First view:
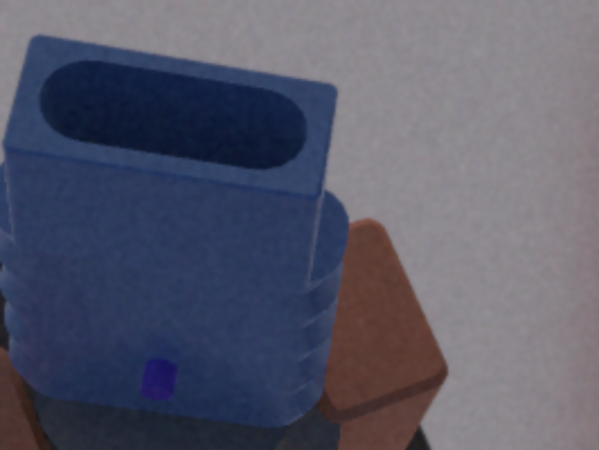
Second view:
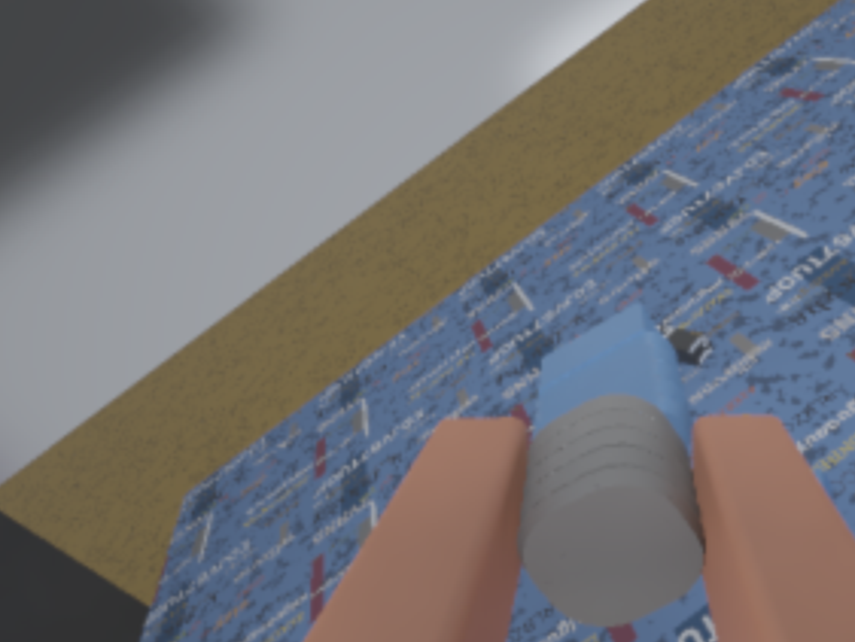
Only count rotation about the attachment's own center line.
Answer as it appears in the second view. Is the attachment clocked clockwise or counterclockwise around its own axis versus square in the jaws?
Counterclockwise

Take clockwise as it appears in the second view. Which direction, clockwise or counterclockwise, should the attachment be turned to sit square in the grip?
Clockwise

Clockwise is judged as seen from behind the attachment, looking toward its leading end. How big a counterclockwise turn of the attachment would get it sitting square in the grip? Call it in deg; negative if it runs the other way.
-31
